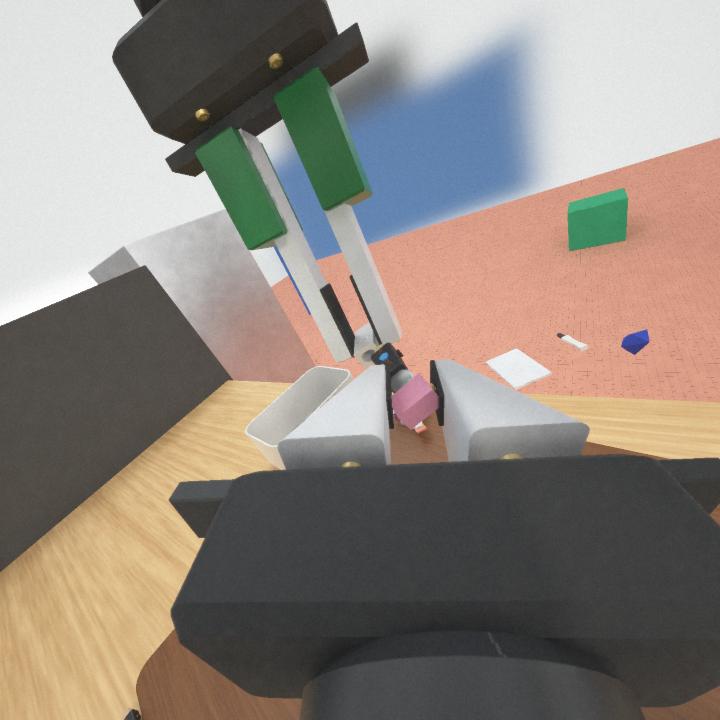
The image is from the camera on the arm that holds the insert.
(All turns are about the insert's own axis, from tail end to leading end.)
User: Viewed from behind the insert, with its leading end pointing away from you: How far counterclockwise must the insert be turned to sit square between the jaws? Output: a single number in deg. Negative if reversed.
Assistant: -33

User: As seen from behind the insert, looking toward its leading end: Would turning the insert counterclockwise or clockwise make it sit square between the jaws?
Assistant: Clockwise

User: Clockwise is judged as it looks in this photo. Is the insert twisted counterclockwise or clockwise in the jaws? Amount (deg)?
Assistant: 33° counterclockwise

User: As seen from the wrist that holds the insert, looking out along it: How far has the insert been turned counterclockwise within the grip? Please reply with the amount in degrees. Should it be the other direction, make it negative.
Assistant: 33

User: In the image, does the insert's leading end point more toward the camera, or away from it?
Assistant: Away
